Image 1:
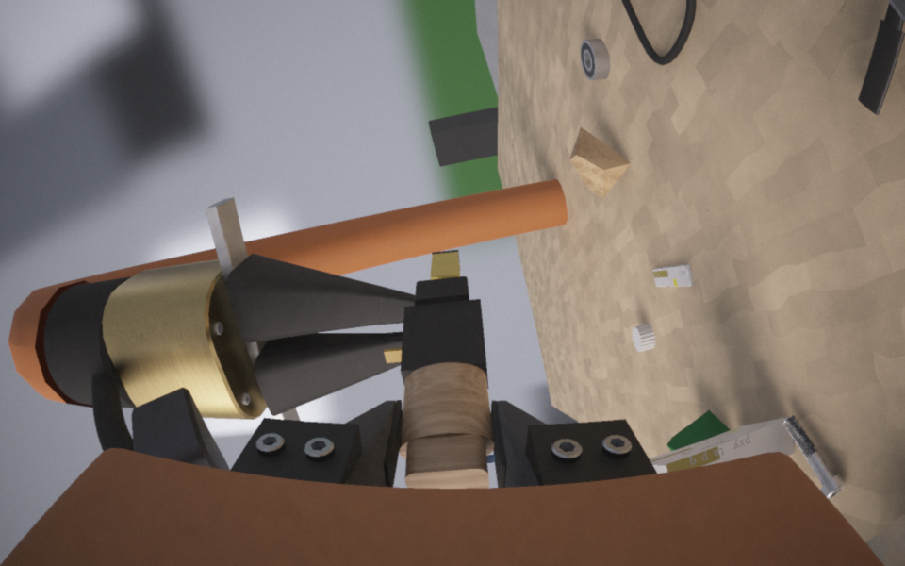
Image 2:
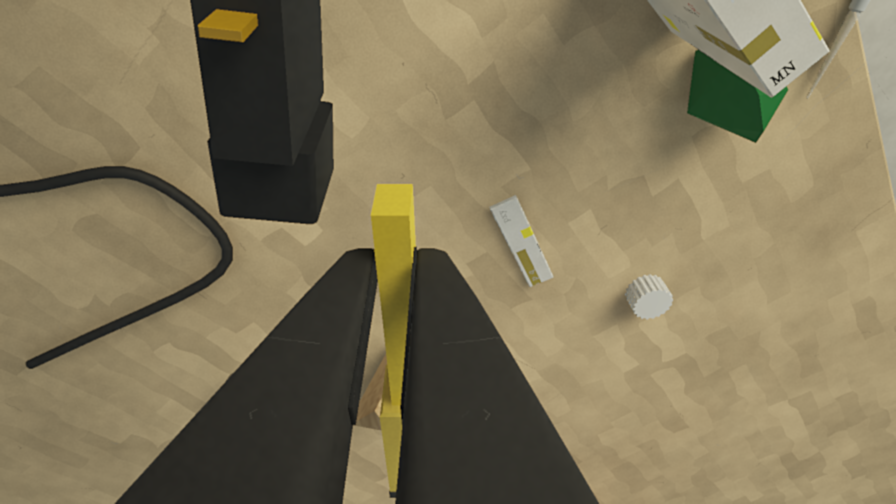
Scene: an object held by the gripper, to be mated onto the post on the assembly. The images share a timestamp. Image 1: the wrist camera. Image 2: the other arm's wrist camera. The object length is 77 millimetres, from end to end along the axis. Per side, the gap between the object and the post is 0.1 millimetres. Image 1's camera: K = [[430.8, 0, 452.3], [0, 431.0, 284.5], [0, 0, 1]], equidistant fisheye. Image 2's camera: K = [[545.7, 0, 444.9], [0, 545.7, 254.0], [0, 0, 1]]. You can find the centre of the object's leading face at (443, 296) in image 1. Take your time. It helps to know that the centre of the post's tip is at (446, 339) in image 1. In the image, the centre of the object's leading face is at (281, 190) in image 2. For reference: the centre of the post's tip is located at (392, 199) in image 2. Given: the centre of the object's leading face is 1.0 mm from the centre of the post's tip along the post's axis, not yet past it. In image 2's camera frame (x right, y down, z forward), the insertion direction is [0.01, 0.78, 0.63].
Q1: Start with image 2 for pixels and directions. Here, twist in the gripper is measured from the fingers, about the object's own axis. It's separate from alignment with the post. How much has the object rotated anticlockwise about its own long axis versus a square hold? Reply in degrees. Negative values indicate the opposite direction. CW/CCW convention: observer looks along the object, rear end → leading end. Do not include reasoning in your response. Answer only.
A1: 6

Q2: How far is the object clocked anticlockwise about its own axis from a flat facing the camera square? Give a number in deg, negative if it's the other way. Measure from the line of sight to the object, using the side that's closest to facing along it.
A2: -15

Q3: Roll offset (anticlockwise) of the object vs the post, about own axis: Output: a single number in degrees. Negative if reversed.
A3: 1

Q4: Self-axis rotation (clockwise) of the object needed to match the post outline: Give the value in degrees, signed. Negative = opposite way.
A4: 1

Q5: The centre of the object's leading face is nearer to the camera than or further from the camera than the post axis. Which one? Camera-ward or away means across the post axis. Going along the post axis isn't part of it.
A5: Further

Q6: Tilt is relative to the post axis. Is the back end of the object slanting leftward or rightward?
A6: It slants rightward.

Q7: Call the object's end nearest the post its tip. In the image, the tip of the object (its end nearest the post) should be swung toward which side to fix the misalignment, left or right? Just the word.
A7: right
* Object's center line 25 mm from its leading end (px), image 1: (444, 339)
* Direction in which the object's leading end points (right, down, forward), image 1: [-0.03, -0.51, 0.86]
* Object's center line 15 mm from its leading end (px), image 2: (273, 104)
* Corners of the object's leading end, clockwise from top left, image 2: (250, 159), (334, 167), (316, 226), (217, 217)
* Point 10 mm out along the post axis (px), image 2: (388, 143)
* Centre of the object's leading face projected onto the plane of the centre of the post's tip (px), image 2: (282, 195)
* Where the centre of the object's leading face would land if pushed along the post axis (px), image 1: (443, 294)
